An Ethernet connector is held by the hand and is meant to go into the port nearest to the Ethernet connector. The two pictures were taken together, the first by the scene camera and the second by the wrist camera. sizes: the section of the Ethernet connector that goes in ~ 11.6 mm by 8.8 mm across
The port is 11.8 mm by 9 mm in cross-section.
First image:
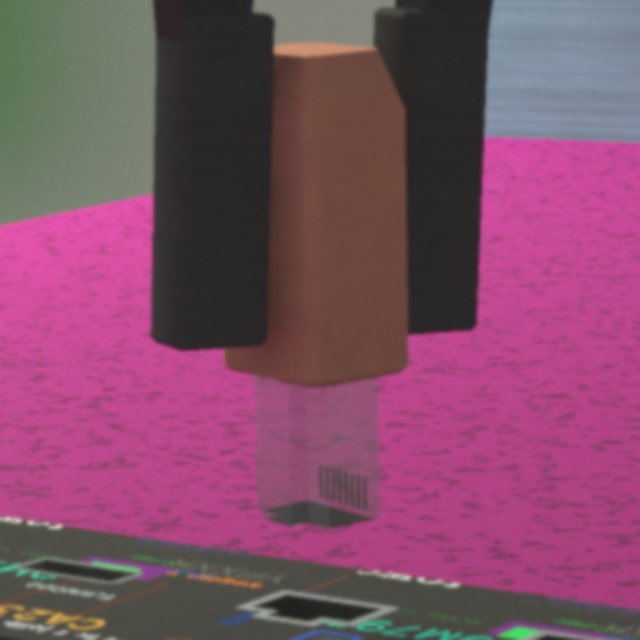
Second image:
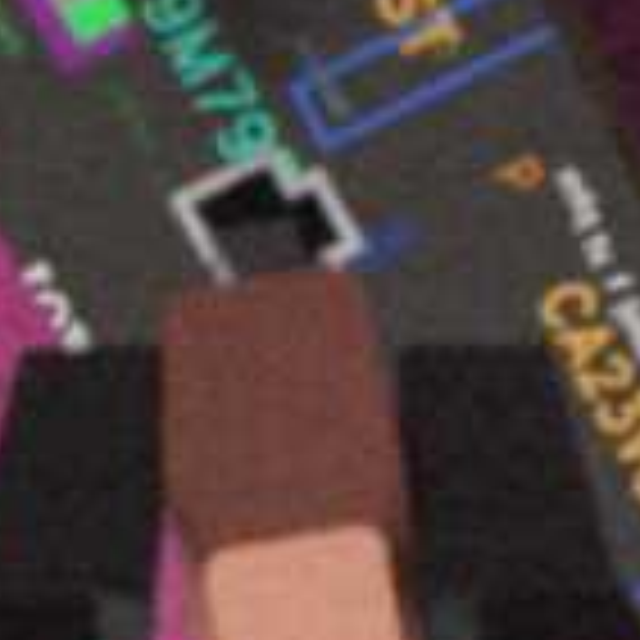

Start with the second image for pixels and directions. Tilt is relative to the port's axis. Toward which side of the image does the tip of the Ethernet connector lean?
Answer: Left
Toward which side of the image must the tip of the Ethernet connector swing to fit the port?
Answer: Right
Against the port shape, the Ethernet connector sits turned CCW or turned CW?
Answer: CW
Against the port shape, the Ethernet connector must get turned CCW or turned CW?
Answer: CCW
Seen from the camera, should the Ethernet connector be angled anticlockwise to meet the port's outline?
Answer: Yes
